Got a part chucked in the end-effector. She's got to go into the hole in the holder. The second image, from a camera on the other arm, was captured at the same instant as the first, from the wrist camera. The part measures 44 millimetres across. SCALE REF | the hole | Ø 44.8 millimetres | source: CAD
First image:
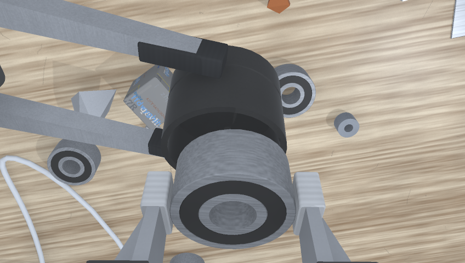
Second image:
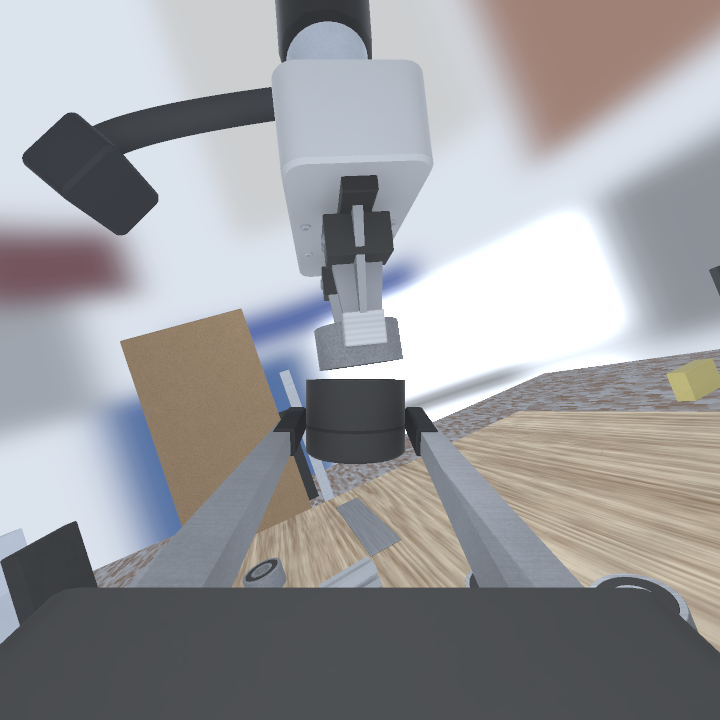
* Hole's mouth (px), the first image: (223, 150)
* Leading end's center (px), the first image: (232, 171)
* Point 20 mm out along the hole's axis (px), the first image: (222, 194)
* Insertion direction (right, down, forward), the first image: [0.00, -0.76, 0.65]
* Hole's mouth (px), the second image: (355, 379)
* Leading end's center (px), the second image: (361, 365)
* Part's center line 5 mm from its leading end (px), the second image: (360, 355)
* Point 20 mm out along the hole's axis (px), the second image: (355, 340)
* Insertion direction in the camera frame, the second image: [0.00, 1.00, -0.03]
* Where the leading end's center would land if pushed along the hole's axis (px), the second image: (361, 379)
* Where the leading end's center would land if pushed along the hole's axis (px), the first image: (232, 155)
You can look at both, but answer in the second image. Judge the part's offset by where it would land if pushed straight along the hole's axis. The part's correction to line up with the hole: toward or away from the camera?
Toward
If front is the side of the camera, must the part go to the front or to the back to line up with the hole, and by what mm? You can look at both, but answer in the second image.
To the front, 3.9 mm.
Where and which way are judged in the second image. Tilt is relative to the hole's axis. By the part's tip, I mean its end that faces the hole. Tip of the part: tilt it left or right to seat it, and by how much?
Left by 8°
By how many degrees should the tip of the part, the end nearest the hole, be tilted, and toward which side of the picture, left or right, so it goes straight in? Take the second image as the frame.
8° to the left
